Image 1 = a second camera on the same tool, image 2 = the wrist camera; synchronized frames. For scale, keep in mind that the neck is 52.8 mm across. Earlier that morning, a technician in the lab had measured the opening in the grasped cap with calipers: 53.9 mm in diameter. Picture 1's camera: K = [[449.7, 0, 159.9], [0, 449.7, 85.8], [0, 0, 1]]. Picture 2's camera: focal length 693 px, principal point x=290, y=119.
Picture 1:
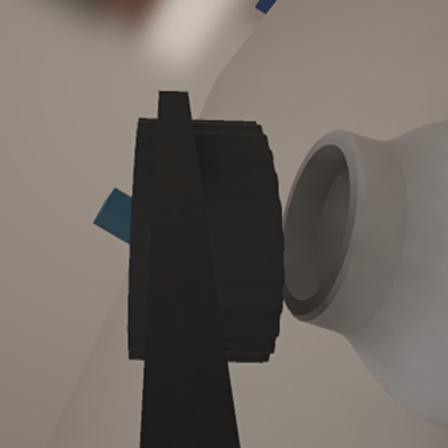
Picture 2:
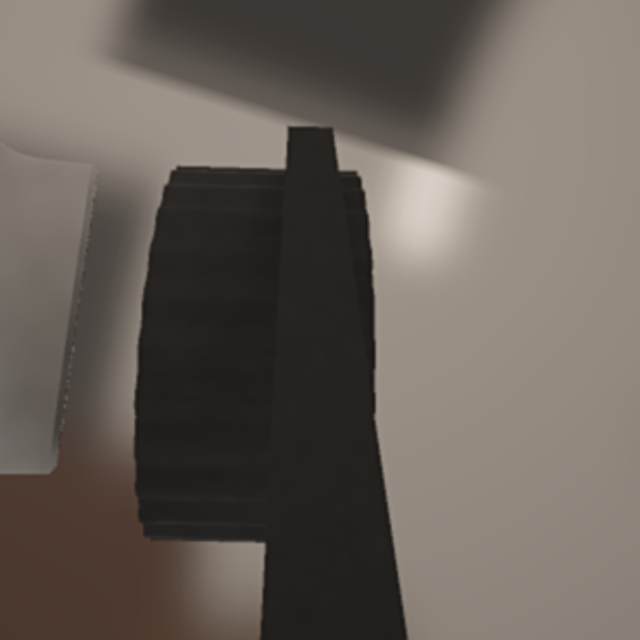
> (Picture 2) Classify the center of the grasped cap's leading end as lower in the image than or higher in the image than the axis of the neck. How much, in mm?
Lower, 4 mm
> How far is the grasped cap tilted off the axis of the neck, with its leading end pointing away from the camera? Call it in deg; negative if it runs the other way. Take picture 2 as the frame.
15
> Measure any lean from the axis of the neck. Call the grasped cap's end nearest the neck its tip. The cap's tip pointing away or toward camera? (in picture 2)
away
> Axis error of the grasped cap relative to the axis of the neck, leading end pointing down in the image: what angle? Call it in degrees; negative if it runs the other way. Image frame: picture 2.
2
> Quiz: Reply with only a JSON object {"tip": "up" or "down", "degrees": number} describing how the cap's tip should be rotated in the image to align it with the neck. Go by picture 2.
{"tip": "up", "degrees": 2}
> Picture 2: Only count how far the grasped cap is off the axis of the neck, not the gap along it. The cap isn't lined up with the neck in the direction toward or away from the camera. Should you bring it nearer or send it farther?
Farther
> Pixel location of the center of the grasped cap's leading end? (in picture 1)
x=252, y=232
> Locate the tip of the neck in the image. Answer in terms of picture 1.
x=311, y=218
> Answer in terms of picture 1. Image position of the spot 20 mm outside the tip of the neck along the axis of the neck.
x=243, y=197
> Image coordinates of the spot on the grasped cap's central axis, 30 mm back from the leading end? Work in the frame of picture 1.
x=141, y=229
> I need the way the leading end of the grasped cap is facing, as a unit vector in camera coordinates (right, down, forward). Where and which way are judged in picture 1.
[1.00, 0.03, 0.01]
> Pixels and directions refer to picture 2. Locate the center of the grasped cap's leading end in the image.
x=170, y=338
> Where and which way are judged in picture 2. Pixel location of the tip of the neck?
x=78, y=310
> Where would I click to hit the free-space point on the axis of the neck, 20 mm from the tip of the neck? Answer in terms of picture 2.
x=188, y=317
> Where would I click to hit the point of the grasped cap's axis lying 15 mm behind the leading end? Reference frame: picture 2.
x=257, y=340
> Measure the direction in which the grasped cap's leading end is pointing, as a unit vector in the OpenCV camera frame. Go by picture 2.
[-1.00, -0.03, -0.01]
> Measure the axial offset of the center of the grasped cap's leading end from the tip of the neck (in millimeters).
16 mm
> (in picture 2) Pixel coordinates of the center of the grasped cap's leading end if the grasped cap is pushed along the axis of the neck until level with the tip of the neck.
x=74, y=333
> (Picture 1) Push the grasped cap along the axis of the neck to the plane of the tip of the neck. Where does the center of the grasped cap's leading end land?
x=310, y=250
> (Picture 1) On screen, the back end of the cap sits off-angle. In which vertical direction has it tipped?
Down
